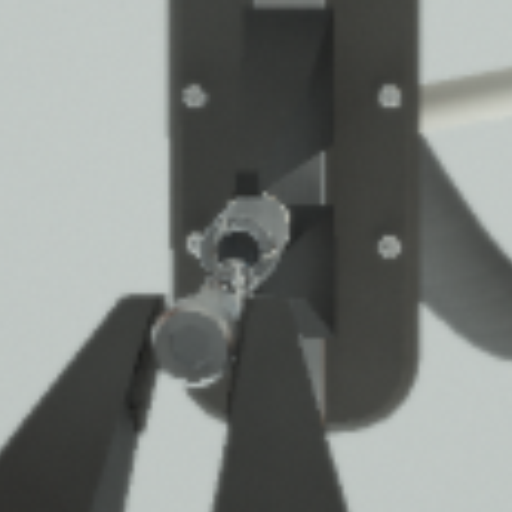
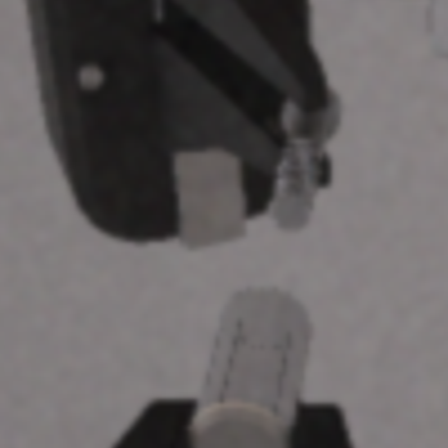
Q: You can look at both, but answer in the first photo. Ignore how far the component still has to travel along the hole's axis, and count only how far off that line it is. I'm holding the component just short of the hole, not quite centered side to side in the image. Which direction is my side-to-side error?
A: Rightward.
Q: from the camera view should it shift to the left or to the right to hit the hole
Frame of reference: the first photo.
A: to the left
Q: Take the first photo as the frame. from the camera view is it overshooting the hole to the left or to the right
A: to the right
